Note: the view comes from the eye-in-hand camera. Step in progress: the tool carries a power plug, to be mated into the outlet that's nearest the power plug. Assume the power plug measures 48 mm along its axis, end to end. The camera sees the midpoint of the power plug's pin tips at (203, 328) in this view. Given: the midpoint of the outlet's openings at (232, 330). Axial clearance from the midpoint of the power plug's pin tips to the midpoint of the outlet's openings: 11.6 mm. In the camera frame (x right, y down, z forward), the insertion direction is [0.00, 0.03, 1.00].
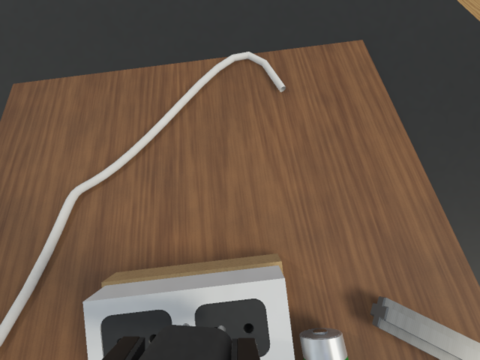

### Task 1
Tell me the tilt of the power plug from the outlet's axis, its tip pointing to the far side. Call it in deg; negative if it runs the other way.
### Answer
+0.6
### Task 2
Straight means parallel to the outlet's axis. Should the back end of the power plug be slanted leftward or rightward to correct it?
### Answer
It should be slanted rightward.
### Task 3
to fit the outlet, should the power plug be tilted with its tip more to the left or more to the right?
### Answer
left
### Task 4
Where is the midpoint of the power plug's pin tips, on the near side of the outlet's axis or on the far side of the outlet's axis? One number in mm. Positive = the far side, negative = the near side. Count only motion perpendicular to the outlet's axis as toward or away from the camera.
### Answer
-6.2
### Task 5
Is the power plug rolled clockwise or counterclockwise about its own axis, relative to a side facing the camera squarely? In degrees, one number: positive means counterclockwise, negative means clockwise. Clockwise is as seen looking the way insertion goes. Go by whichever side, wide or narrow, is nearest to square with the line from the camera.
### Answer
+22.4
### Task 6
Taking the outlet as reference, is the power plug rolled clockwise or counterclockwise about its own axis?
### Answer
Clockwise
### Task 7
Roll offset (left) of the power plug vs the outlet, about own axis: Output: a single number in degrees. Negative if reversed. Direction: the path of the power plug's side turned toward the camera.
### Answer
-7.3
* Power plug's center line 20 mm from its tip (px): (192, 355)
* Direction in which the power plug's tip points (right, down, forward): [0.09, 0.06, 0.99]
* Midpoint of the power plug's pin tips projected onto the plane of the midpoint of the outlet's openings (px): (207, 315)
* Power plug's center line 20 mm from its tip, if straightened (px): (196, 356)
